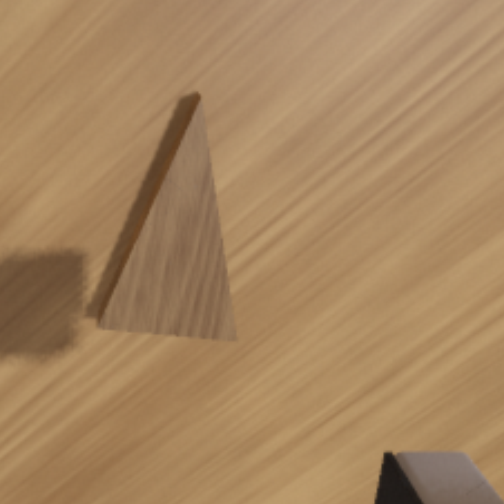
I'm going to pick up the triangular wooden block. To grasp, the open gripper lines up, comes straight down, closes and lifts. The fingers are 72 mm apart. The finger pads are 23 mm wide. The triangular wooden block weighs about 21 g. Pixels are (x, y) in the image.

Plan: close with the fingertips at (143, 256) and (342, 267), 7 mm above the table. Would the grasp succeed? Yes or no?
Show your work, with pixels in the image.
Way in: a finger hits the triangular wooden block at (113, 290).
Answer: No
